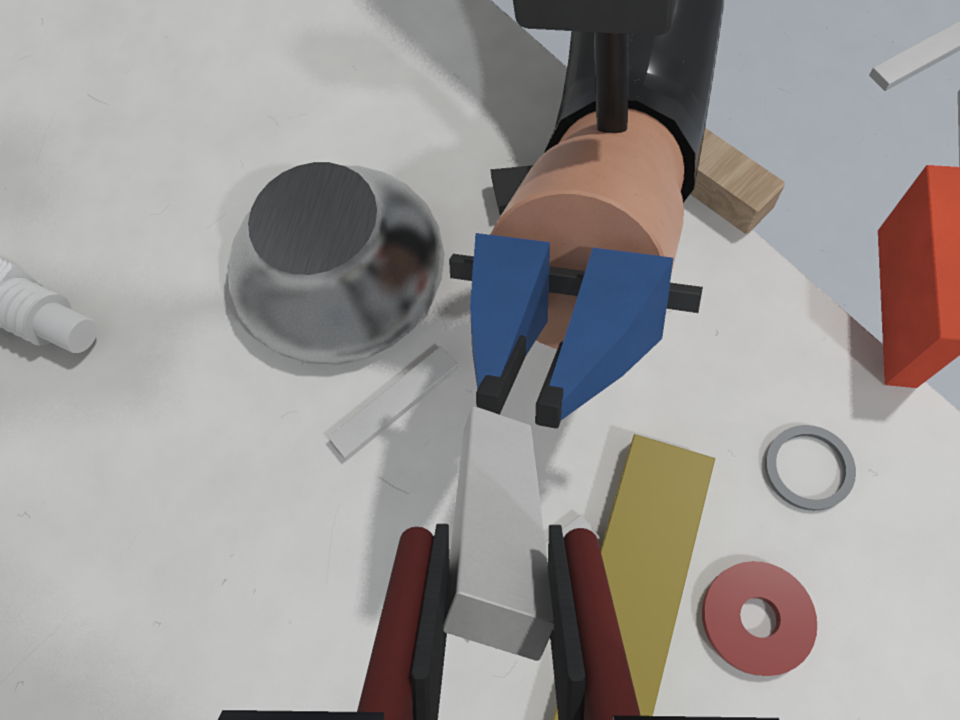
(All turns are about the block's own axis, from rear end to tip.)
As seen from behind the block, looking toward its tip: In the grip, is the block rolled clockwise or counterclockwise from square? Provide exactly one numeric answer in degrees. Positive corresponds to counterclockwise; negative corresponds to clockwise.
-20

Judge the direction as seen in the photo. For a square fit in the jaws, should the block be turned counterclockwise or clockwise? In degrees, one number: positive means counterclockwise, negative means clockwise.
+20
